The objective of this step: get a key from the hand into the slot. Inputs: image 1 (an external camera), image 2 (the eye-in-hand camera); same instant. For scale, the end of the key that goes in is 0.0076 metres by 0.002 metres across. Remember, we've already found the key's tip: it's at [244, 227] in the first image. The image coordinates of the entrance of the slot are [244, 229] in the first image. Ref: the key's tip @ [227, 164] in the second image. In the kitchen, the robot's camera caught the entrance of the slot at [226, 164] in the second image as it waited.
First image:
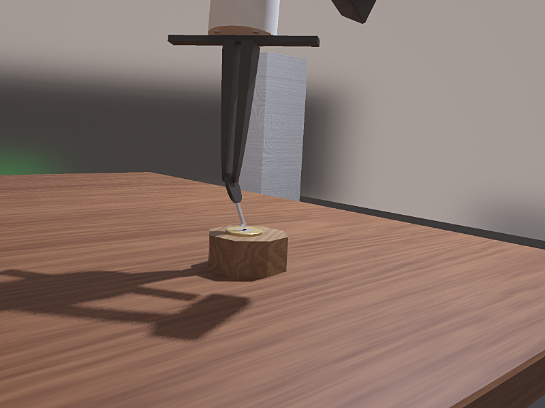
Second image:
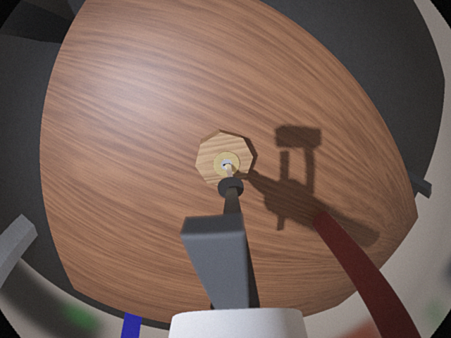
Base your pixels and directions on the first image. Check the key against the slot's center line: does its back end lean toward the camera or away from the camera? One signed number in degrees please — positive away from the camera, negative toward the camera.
+11
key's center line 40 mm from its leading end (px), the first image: [231, 182]
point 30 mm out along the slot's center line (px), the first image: [245, 194]
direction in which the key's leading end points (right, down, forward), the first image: [0.28, 0.96, -0.03]
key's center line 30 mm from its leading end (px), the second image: [230, 183]
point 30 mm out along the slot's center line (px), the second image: [230, 174]
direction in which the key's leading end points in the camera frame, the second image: [-0.08, -0.69, 0.72]
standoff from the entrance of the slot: 2.5 mm
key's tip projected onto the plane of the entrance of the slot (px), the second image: [227, 163]
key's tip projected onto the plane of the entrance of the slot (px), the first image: [244, 230]

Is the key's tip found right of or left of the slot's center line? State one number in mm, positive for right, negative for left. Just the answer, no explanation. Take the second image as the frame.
+1.3
